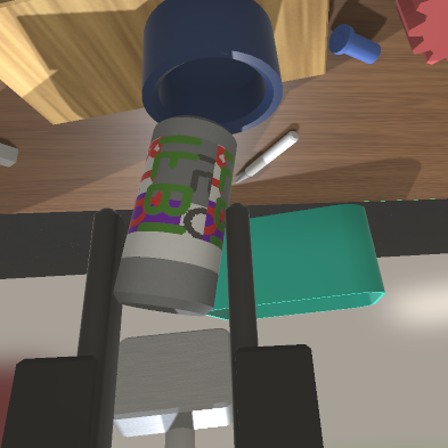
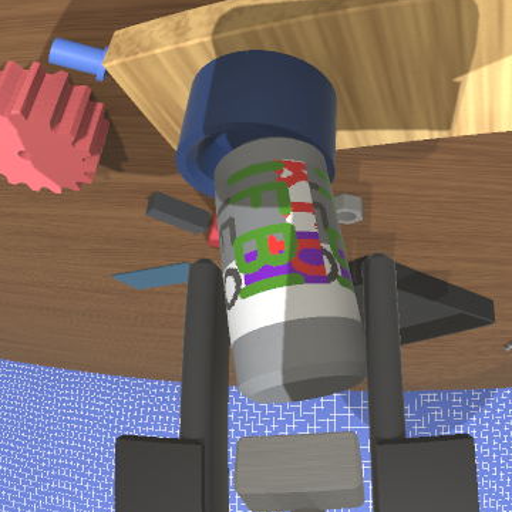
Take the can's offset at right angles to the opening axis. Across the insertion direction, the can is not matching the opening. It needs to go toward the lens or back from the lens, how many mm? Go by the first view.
Toward the lens, 10.0 mm.
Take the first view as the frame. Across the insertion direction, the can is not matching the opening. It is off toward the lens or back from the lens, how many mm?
Back from the lens, 10.0 mm.
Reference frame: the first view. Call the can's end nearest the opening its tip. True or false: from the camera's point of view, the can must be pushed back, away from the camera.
False
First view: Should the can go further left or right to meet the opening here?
right
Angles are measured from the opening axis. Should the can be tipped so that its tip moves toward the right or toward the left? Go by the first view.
Its tip should move toward the left.
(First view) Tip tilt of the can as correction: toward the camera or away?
As correction, the tip should be tilted 2° away from the camera.
